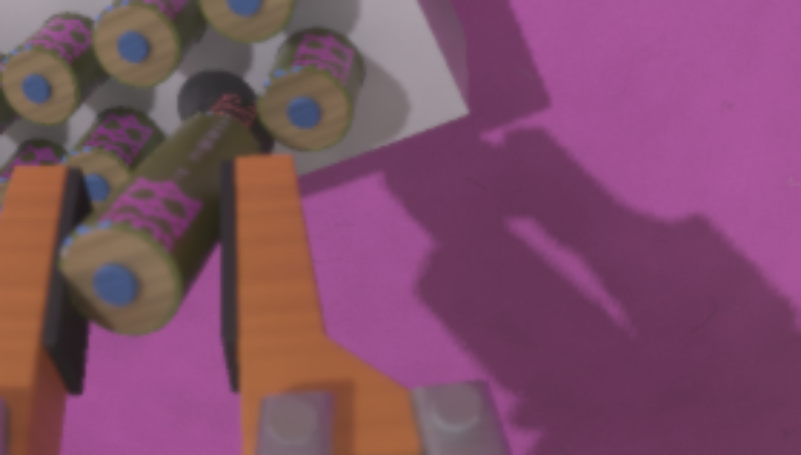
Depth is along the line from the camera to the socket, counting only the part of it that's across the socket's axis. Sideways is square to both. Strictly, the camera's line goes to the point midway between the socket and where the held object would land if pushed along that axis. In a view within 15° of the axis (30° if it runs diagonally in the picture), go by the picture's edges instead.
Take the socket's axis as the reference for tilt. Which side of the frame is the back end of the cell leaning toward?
Left
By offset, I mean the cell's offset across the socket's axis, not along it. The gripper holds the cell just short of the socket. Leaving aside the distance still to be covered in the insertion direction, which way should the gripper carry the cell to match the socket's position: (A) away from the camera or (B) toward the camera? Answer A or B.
A
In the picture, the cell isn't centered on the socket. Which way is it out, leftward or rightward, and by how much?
Rightward, 4 mm
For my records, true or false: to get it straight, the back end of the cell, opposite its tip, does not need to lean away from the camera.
False
